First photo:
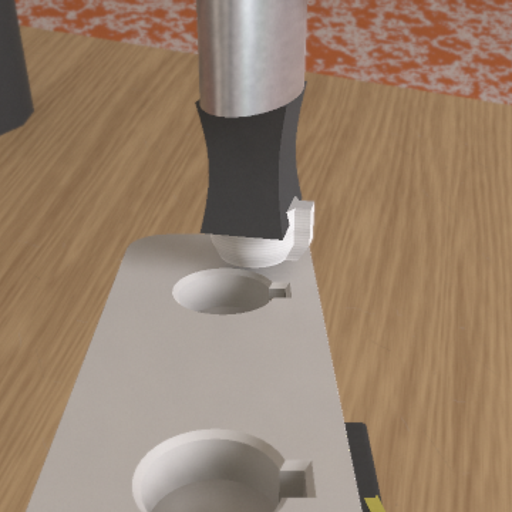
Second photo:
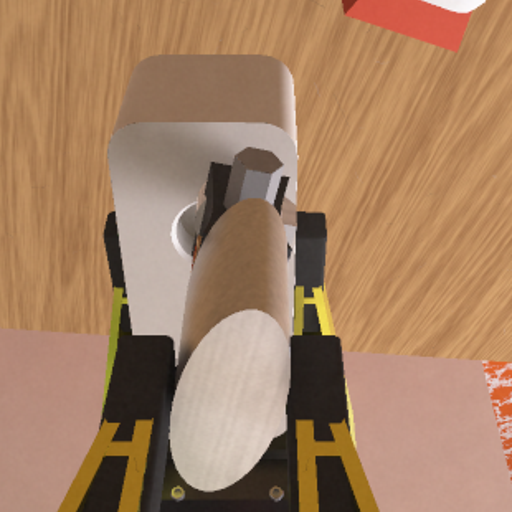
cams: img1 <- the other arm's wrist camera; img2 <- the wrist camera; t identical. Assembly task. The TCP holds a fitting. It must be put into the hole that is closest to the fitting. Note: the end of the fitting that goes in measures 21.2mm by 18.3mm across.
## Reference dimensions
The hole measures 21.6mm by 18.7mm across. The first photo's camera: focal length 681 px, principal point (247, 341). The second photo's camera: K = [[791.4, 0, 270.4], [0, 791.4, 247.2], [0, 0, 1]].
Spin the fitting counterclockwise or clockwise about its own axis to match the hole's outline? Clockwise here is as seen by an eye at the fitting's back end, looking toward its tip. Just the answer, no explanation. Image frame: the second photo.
counterclockwise
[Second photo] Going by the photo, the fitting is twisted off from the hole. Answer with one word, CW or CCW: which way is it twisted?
CW
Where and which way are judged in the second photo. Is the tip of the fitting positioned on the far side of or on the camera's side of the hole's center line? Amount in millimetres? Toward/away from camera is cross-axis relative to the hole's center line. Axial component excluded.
camera's side, 13.4 mm
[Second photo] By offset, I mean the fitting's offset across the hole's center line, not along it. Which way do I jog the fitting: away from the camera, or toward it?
away
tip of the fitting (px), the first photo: (254, 253)
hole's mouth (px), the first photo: (224, 289)
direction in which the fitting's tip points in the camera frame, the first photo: [0.00, 0.86, 0.51]
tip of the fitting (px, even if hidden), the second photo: (240, 194)
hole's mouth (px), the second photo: (215, 235)
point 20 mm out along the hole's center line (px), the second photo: (210, 290)
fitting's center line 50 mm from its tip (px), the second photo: (231, 355)
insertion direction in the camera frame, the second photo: [0.00, -0.60, 0.80]
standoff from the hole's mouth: 2.3 mm
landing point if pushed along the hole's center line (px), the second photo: (240, 189)
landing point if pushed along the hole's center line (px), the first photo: (254, 263)
